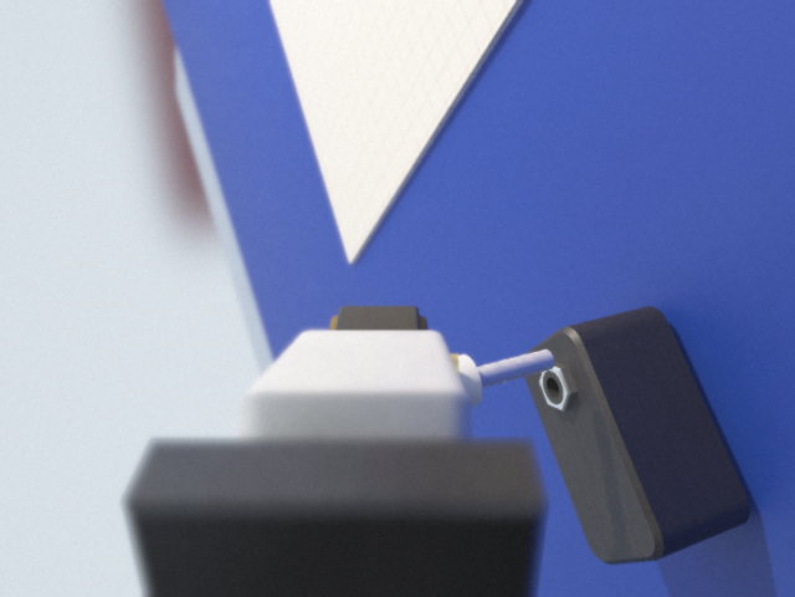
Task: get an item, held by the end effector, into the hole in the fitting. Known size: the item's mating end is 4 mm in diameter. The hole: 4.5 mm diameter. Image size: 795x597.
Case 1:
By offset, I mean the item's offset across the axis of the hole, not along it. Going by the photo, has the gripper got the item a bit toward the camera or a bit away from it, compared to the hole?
A bit toward the camera, 12.1 mm.
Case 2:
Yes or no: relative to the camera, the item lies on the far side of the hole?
No
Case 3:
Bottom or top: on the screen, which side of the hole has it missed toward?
top
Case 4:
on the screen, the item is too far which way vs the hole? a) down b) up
b
